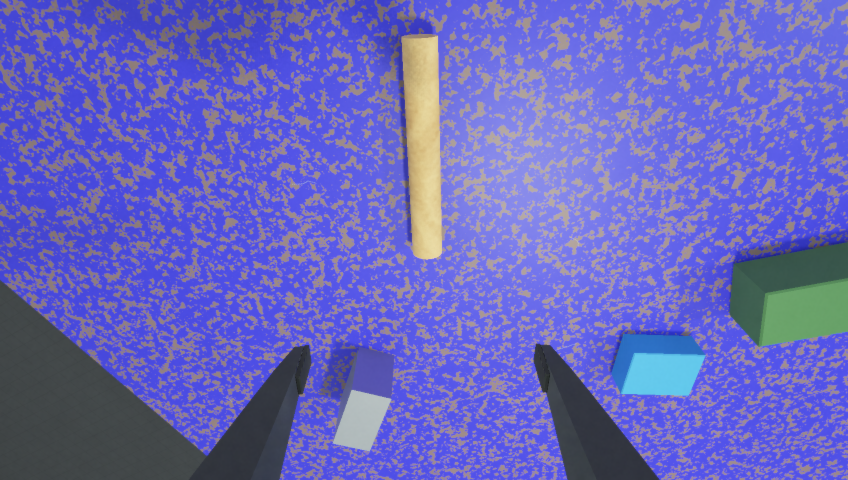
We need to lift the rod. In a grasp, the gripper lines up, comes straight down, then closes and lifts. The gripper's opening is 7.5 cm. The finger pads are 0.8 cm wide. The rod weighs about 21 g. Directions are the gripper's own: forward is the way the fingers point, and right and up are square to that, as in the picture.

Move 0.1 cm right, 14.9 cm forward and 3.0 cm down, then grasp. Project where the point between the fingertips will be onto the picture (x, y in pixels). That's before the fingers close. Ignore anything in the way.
(423, 227)

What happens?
It's held firmly, and lifts cleanly.

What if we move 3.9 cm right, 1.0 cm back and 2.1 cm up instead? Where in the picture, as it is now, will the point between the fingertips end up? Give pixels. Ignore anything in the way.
(552, 320)

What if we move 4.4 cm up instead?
(421, 236)

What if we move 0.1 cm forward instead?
(422, 349)
